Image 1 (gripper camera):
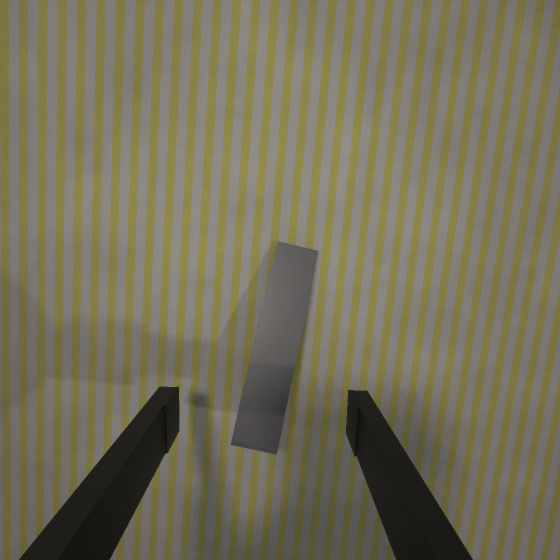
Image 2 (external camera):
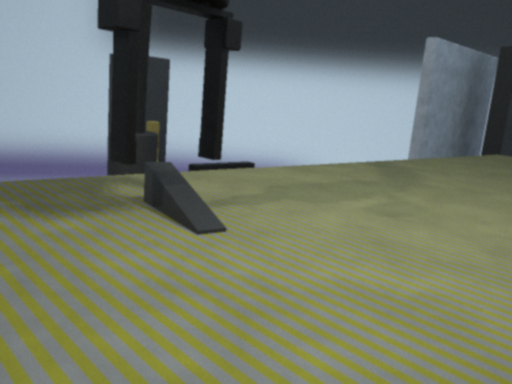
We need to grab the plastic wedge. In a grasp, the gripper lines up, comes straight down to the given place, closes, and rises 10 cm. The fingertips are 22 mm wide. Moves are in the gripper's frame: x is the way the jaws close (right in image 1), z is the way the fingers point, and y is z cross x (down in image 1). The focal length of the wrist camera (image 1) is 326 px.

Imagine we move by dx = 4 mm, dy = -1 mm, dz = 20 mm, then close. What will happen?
It's held firmly, and lifts cleanly.

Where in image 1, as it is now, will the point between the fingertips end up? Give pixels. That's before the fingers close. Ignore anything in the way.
[272, 389]
